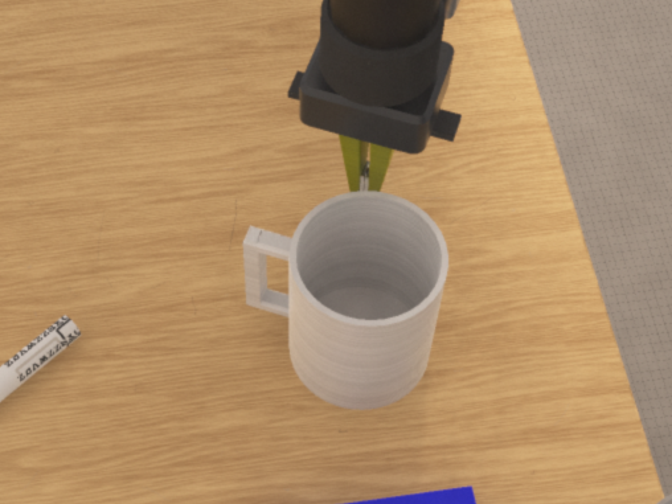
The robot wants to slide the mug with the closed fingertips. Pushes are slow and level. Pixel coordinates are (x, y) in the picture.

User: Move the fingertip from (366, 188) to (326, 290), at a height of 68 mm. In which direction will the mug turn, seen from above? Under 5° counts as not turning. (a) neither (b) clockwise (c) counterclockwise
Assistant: c

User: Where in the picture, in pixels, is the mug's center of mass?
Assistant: (352, 307)
